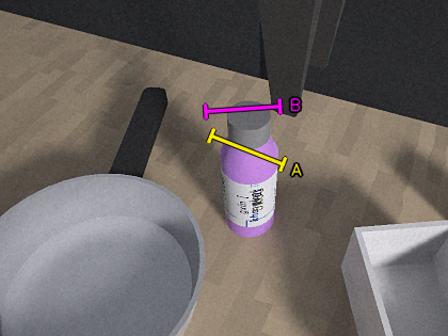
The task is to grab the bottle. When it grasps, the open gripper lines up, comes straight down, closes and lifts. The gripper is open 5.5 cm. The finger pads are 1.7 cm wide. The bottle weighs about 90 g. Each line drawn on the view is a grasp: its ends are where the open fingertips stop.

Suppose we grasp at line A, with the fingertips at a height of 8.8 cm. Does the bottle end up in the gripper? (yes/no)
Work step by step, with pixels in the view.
Open fingertips: (211, 135) and (282, 164)
Way in: clear.
The fingers overlap it by 2.5 cm from their tips.
Width at the pads: 3.3 cm
Once gripped, the pads press on it about 25° from head-on.
Weight: about 90 g
Center of mass: (249, 178), 0.7 cm horizontally from the middle of where it's gripped
The pads can hold that.
Answer: yes
